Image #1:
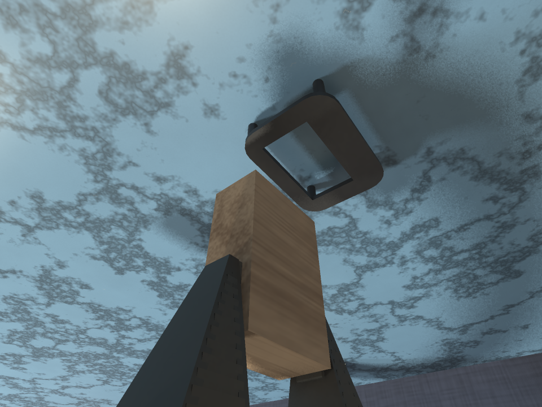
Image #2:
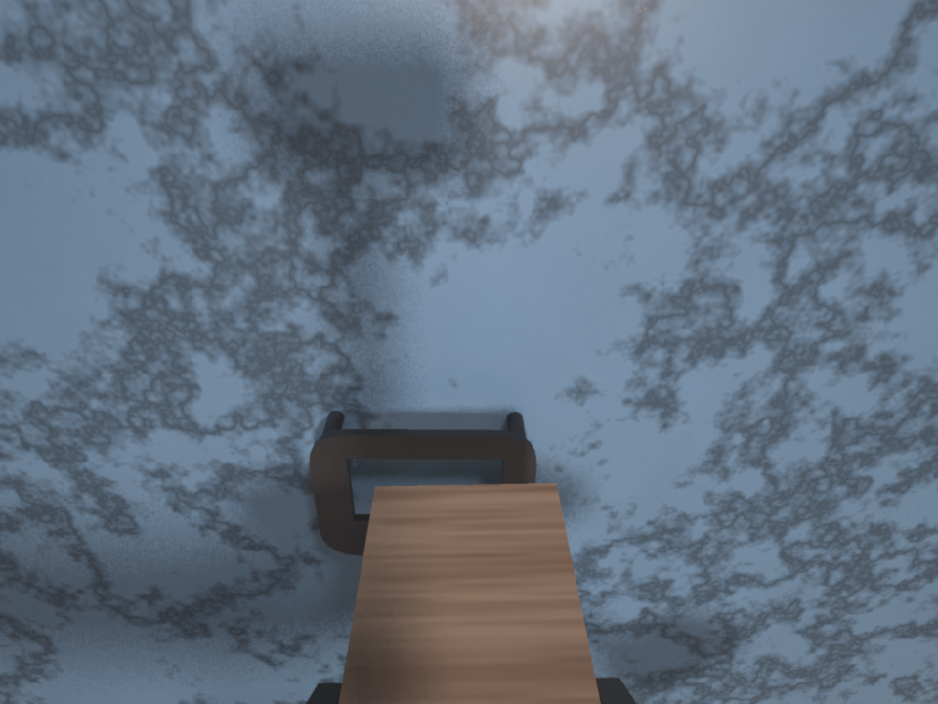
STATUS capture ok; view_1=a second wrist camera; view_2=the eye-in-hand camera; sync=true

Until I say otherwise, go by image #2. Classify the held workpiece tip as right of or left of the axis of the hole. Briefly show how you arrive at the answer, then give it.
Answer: Tip at (466, 518), hole at (426, 491)
Gap along the axis ≈ 26.8 mm
Pushed straight in, it lands at (465, 445)
Its miss has a component of 37.7 px right
Scale that way ≈ 3.51 px/mm
Offset = 37.7 / 3.51 = 10.7 mm
Answer: Right
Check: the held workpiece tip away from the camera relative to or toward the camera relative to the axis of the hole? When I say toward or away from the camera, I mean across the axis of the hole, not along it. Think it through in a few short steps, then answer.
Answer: Image #2: tip at (466, 518), hole at (426, 491)
Image #1: tip at (267, 208), hole at (309, 165)
Let g be the gap along the axis, d the offset away from image #2's camera, and s the offset to the right in image #2
s ≈ 10.7 mm
In image #2 it looks 5.9 mm out along the axis: 0.7 g + 0.71 d - 0.03 s = 5.9
In image #1 it looks 16.4 mm out along the axis: 0.66 g - 0.33 d - 0.67 s = 16.4
Solving: g = 26.9 mm, d = -17.7 mm
Answer: Toward
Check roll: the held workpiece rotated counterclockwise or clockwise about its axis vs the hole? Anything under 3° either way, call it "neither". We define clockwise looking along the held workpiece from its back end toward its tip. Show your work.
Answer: Across its tip, its midline runs from (379, 520) to (553, 517)
Matched to the hole, that would run from (379, 518) to (553, 518)
So it's rolled about 2° counterclockwise
Answer: neither
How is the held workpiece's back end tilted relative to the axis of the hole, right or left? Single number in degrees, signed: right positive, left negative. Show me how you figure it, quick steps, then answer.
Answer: Tip at (466, 518)
30 mm back along its center line: (468, 635)
If it were straight, that would be at (468, 635)
The difference has a component of 0.0 px right
At about 5.12 px/mm, that's 0.0 / 5.12 = 0.0 mm
Its back end leans asin(0.0 / 30) = 0° that way
Answer: 0
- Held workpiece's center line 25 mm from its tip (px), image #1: (267, 256)
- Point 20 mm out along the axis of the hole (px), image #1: (313, 194)
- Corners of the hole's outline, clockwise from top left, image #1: (262, 149), (306, 121), (353, 180), (312, 200)
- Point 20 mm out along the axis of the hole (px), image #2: (422, 546)
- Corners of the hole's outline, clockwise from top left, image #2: (346, 458), (504, 459), (499, 521), (353, 521)
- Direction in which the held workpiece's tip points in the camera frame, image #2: [-0.02, -0.52, 0.86]
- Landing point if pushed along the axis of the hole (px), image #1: (268, 168)
